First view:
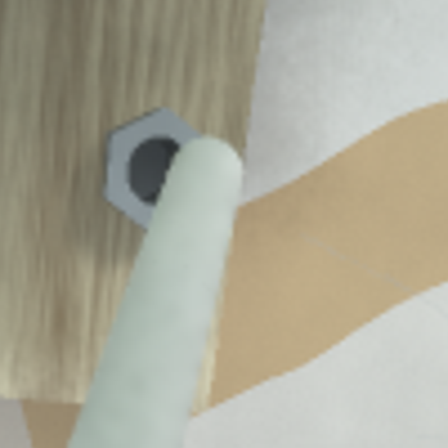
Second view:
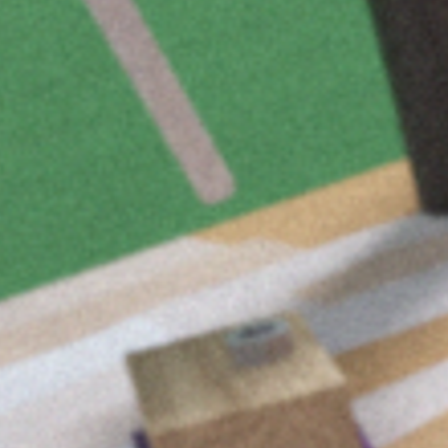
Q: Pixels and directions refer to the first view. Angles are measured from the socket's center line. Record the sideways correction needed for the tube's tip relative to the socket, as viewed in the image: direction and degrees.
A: Left, 16°
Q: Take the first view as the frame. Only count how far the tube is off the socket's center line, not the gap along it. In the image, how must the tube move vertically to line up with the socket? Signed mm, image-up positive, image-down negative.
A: -1.4 mm
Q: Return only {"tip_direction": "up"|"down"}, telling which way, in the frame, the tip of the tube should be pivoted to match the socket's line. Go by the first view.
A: {"tip_direction": "down"}
